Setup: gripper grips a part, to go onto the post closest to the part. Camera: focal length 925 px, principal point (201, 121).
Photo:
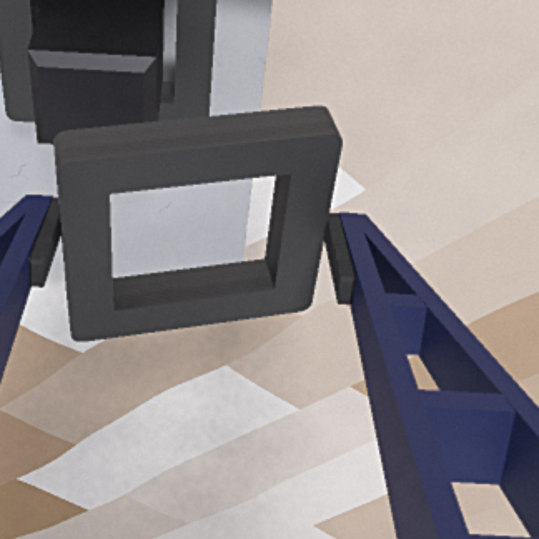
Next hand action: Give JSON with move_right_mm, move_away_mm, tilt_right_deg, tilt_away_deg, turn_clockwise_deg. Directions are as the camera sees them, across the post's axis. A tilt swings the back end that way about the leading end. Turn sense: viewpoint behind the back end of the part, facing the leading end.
{"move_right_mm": -19.1, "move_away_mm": -1.0, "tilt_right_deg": -13, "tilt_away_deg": 2, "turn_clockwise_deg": 0}
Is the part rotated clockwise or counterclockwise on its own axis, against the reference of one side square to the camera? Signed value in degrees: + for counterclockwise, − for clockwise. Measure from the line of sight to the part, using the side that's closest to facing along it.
-12
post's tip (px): (92, 109)
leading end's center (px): (190, 213)
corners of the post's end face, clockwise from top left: (37, 66), (143, 72), (143, 149), (45, 143)
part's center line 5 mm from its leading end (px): (196, 236)
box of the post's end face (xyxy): [37, 66, 143, 149]
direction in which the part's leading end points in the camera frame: [-0.20, -0.65, 0.73]
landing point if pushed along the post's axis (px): (195, 126)
